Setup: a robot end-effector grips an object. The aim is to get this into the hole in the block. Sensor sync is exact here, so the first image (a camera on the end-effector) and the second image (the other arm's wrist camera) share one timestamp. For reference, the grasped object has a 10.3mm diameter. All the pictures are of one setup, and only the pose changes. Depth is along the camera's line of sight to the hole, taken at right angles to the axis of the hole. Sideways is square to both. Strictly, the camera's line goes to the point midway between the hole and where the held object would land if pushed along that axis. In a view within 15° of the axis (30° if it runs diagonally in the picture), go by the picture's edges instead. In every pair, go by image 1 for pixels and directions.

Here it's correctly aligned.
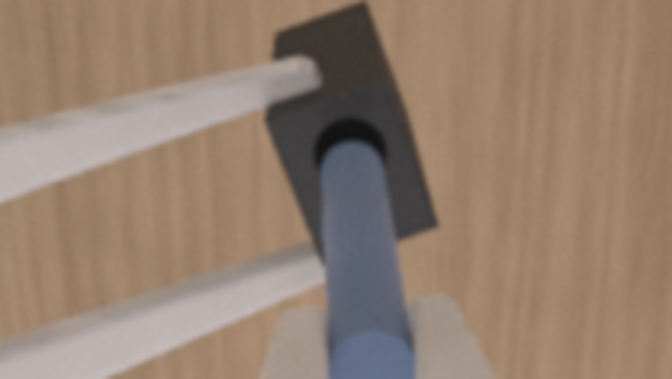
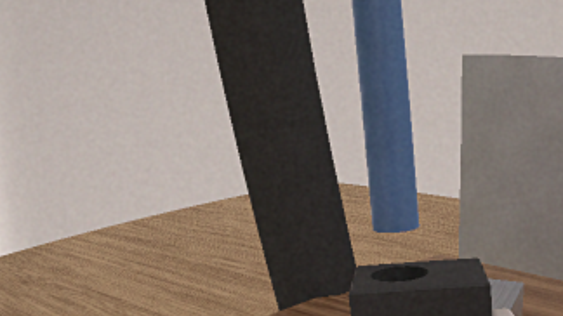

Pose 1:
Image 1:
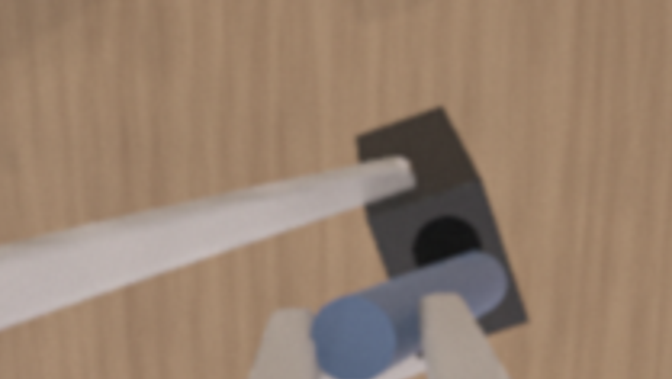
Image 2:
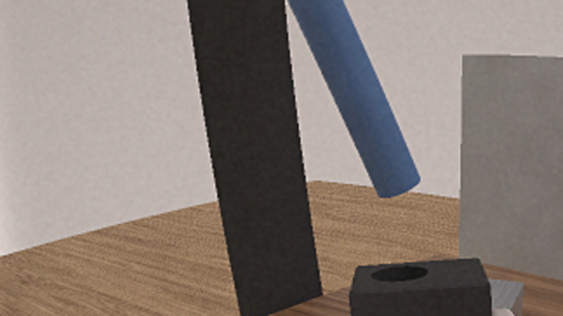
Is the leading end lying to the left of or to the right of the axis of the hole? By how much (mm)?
right, 3 mm

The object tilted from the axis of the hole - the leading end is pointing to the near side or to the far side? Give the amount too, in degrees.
far side, 18°

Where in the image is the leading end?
(476,282)

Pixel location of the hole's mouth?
(447,249)

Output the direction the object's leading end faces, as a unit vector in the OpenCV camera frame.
[0.33, -0.19, 0.92]
